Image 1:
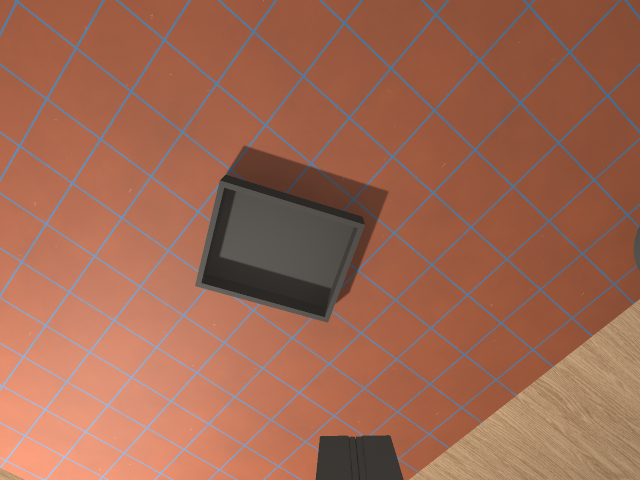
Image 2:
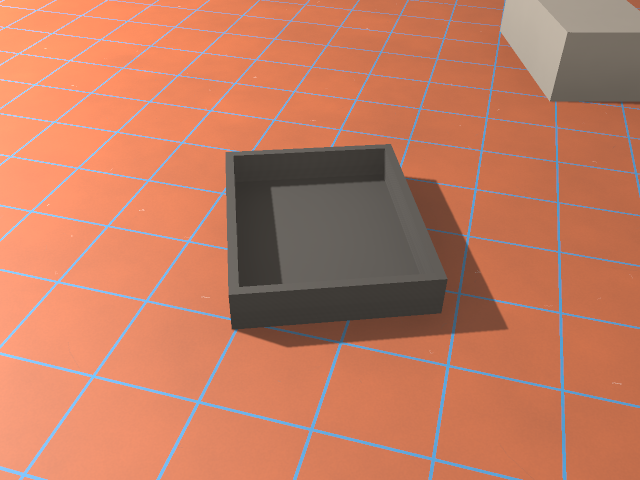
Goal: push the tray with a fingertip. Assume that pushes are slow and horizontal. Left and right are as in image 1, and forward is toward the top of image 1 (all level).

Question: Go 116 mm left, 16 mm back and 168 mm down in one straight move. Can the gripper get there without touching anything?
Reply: Yes.
